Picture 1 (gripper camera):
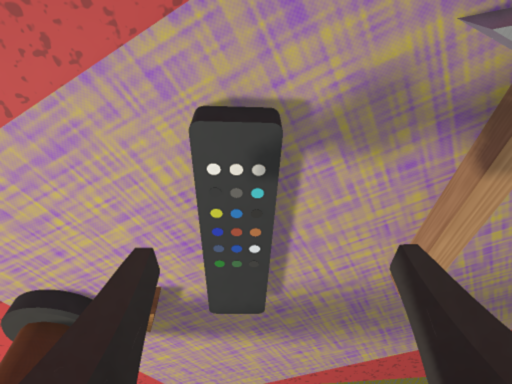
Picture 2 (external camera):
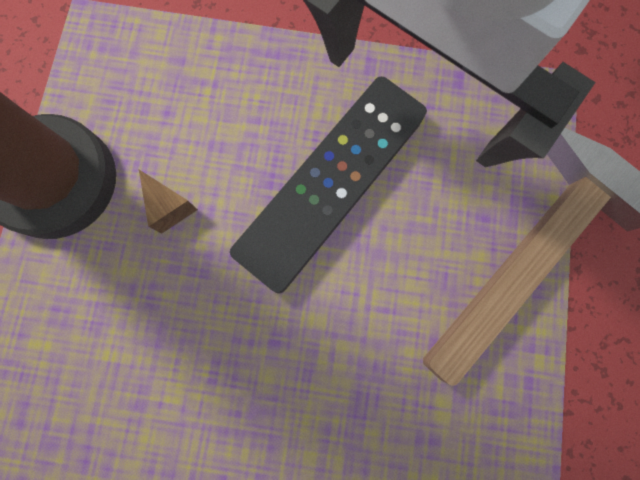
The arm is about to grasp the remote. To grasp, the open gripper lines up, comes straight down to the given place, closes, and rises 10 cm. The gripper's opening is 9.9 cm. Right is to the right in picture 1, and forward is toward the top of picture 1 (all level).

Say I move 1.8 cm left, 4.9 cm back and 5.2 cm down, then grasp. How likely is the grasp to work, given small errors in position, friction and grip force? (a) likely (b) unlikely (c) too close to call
c

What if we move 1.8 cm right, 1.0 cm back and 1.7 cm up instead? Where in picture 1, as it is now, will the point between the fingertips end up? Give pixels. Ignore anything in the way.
(324, 307)

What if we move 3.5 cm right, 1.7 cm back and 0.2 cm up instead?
(353, 284)

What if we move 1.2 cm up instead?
(278, 282)
